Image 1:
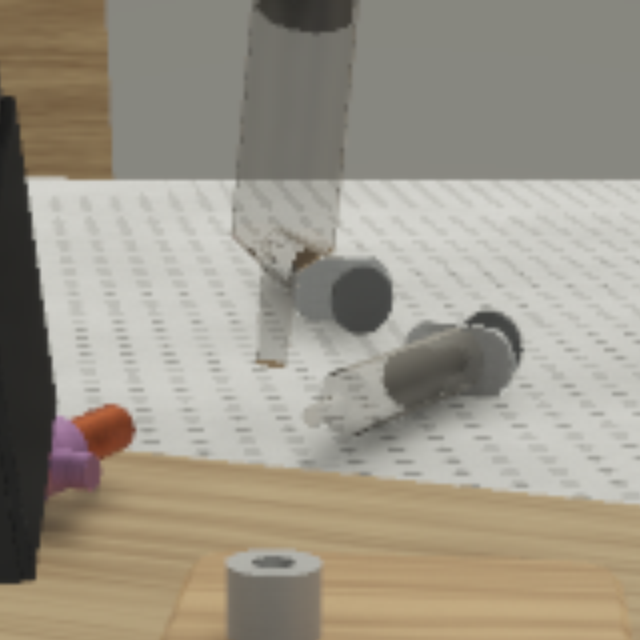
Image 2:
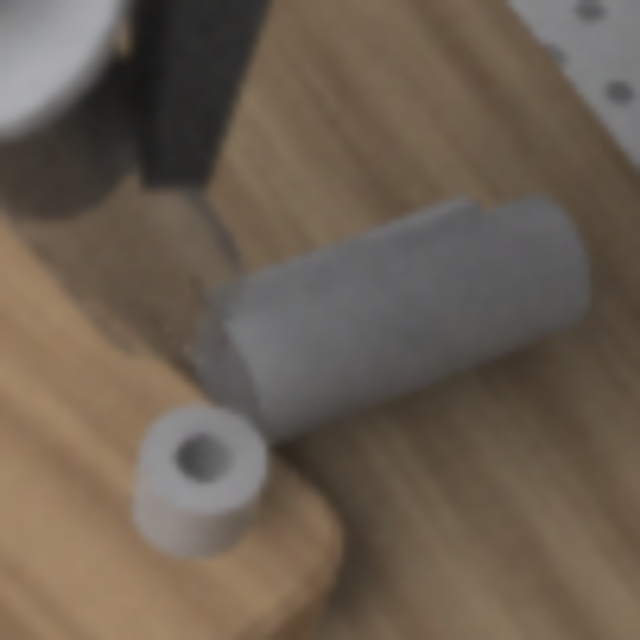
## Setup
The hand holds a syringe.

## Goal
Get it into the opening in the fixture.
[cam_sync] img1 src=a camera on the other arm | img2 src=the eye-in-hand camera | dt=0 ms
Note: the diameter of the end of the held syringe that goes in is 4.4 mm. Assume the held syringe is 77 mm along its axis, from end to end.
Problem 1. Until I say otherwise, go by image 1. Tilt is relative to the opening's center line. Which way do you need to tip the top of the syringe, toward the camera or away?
toward
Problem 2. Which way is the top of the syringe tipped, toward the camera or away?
away
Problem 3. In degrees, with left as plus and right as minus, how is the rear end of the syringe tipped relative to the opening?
-6°
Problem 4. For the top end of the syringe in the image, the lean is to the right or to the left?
right
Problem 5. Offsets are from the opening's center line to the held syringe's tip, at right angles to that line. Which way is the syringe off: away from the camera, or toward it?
away
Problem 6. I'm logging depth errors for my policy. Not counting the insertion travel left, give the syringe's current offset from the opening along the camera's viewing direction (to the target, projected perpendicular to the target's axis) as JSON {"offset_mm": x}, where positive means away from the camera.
{"offset_mm": 3.8}
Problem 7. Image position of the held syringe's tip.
(271, 363)
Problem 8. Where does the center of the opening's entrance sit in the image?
(273, 562)
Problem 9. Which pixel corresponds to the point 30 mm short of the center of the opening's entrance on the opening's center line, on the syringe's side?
(272, 296)
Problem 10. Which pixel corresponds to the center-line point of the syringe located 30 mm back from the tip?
(296, 94)
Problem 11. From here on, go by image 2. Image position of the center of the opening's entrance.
(203, 458)
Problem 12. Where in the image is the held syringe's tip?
(207, 345)
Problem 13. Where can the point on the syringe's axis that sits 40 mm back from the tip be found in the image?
(53, 132)
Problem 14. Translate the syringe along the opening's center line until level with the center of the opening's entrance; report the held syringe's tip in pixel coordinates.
(177, 485)
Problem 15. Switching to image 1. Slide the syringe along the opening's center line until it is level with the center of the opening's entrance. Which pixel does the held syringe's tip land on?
(272, 553)
